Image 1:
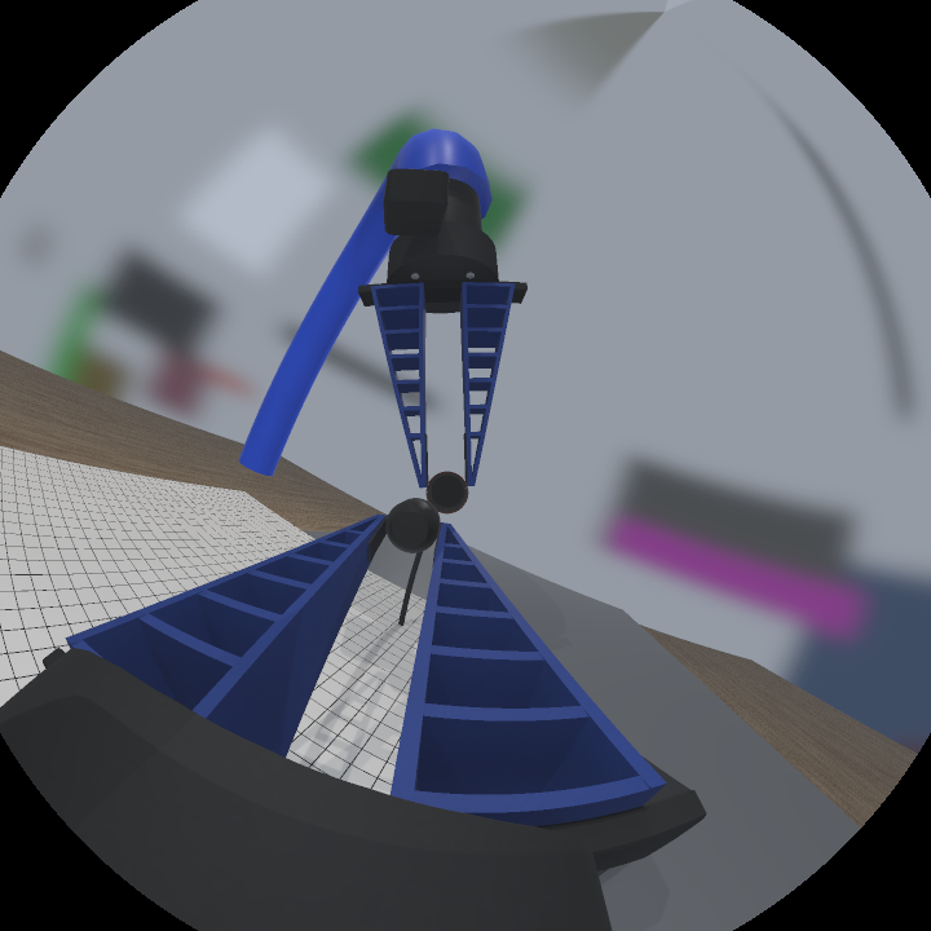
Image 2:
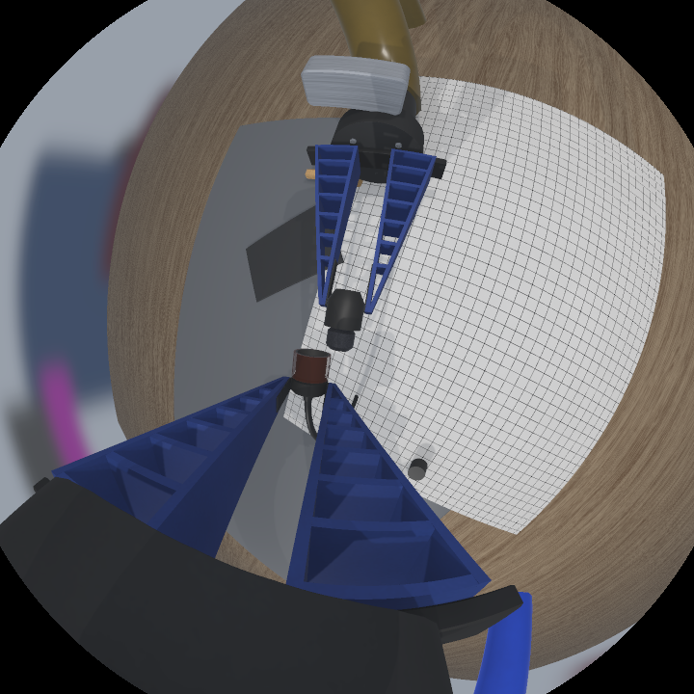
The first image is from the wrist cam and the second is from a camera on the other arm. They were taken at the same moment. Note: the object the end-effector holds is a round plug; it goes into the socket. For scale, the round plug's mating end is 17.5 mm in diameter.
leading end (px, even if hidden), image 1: [419, 518]
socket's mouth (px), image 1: [447, 492]
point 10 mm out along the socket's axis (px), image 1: [447, 494]
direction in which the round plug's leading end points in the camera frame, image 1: [-0.03, 0.03, 1.00]
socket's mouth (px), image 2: [312, 352]
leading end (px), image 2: [338, 349]
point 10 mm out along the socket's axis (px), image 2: [314, 336]
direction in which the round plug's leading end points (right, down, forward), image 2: [-0.16, 0.97, 0.19]
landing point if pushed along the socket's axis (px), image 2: [338, 351]
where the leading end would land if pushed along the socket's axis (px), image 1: [419, 517]
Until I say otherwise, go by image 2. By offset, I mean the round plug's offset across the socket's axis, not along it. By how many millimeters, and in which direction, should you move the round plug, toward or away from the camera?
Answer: 12.0 mm toward the camera
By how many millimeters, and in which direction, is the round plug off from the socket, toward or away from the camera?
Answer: 12.0 mm away from the camera
